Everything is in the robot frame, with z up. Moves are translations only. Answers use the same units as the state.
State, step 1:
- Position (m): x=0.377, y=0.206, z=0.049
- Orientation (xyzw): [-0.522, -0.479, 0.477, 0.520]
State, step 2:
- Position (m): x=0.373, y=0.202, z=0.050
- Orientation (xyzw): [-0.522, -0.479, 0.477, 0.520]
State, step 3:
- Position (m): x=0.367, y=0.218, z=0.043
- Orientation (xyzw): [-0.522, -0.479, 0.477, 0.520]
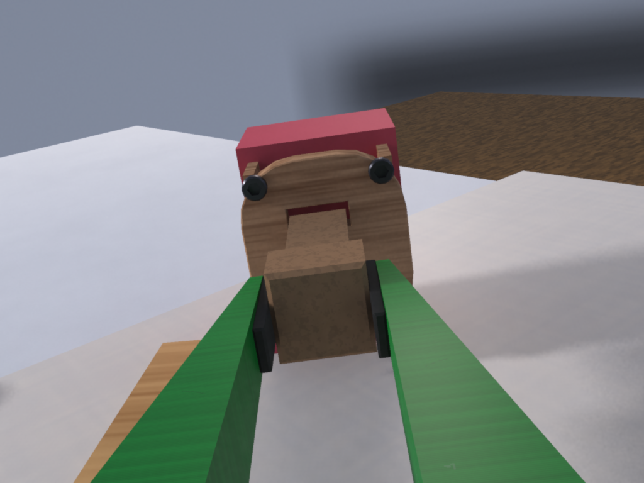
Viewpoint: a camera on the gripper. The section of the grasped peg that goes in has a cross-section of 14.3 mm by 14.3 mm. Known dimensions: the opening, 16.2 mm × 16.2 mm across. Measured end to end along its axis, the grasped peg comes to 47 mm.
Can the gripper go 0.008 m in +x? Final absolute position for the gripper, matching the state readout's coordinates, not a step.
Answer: x=0.375, y=0.218, z=0.043
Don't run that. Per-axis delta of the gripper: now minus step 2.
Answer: x=-0.006, y=0.016, z=-0.007
